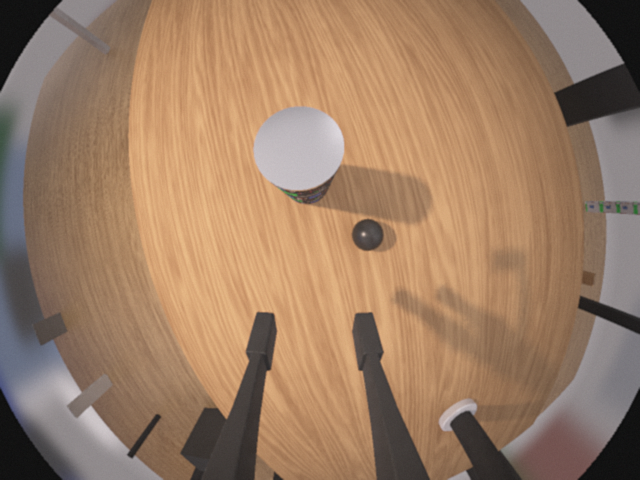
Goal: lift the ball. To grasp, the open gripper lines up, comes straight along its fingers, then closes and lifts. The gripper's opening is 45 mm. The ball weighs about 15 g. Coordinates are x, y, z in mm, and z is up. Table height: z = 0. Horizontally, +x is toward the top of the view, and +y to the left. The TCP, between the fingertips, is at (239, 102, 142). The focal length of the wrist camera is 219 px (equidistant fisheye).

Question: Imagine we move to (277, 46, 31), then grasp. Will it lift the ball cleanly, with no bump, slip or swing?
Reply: No.

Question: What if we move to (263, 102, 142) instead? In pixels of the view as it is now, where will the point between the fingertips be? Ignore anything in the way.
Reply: (314, 284)

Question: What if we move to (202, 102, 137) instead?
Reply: (315, 366)

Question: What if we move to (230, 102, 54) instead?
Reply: (314, 290)

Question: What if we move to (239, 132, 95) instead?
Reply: (275, 295)

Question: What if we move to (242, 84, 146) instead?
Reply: (346, 321)

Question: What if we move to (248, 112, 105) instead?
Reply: (300, 289)

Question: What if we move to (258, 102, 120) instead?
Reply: (314, 283)

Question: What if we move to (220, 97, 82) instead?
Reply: (319, 310)
